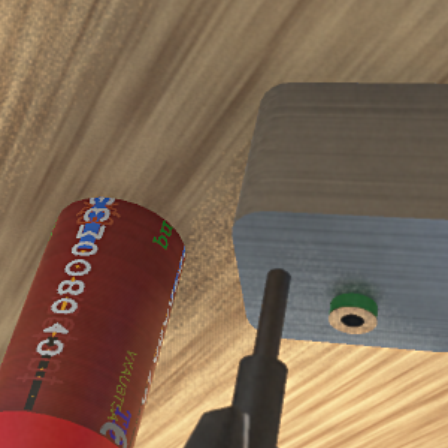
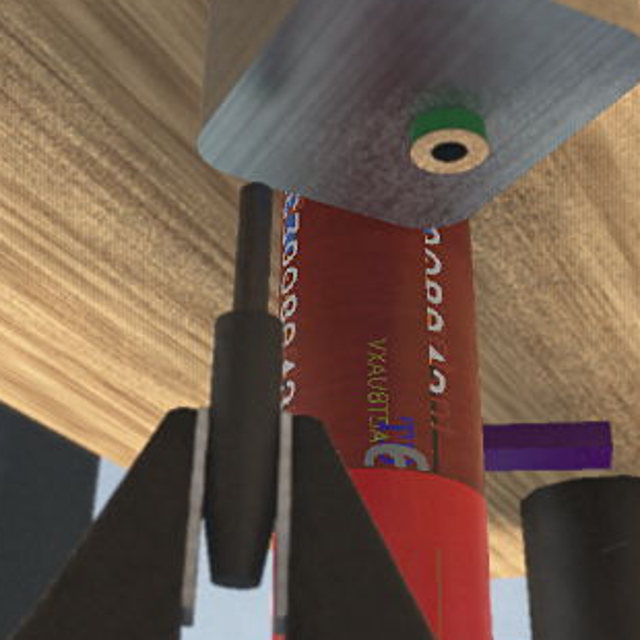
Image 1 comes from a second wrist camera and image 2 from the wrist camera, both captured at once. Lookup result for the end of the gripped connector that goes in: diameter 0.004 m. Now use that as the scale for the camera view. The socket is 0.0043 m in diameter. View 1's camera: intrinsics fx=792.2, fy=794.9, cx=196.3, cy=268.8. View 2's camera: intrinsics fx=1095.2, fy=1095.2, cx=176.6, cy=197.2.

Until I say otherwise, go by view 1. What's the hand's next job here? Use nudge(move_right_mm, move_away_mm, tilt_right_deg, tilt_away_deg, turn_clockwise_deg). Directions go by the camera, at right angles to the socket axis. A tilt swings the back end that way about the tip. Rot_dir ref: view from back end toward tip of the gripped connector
nudge(13.6, 17.8, 0, 0, 0)
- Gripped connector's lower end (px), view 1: (279, 273)
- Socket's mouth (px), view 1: (352, 320)
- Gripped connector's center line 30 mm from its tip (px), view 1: (251, 439)
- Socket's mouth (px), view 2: (449, 151)
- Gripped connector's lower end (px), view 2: (256, 188)
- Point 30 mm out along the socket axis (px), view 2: (463, 390)
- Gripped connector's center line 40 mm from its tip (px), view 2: (238, 525)
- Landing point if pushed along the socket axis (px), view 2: (258, 156)
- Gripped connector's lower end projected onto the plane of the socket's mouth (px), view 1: (283, 251)

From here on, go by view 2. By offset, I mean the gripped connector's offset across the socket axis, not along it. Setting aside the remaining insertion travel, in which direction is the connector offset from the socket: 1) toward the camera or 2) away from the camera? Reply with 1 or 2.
2

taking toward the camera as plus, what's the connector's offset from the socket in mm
-0.6 mm
